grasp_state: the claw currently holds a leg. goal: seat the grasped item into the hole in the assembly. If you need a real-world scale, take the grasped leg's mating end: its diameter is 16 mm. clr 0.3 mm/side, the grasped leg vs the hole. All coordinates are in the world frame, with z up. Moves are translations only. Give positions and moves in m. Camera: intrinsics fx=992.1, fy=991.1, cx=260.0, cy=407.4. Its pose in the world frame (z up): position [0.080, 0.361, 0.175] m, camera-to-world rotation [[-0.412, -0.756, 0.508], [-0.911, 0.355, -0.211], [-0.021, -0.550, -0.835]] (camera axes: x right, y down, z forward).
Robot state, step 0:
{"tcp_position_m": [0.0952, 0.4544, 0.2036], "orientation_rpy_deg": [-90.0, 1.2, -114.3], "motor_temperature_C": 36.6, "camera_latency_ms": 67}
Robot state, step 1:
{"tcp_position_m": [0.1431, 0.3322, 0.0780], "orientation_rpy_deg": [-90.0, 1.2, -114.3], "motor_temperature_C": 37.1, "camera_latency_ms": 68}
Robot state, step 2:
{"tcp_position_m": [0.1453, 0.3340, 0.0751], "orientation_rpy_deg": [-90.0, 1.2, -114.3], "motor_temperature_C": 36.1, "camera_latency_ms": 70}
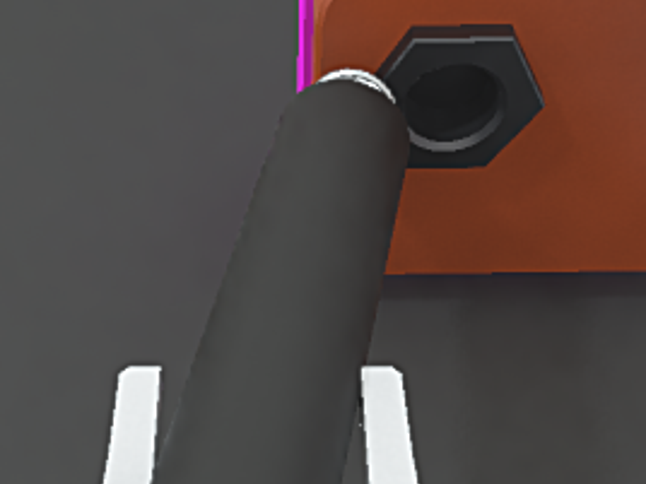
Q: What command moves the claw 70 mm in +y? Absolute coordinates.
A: [0.1453, 0.4040, 0.0751]

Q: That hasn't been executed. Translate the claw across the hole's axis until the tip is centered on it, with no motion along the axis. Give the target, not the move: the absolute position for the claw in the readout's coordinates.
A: [0.1381, 0.3181, 0.0733]
